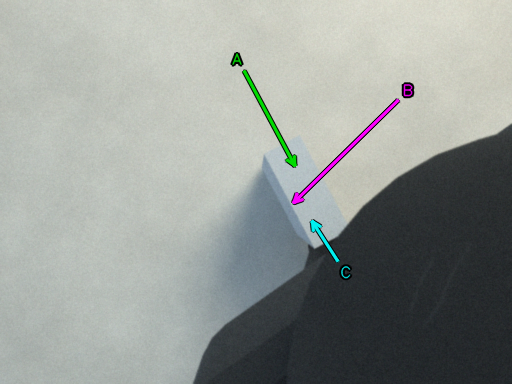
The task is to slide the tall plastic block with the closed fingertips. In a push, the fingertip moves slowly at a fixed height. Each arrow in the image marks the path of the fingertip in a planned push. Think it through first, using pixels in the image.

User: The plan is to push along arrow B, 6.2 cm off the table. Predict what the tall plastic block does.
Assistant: Center of mass: (298, 193)
Path: (397, 100) to (294, 202)
The push is 6.2 cm up, and the edge of the base is 0.8 cm past the center of mass.
Tipping takes table friction over about 0.1, and most tables have more.
Answer: It starts to tip over.
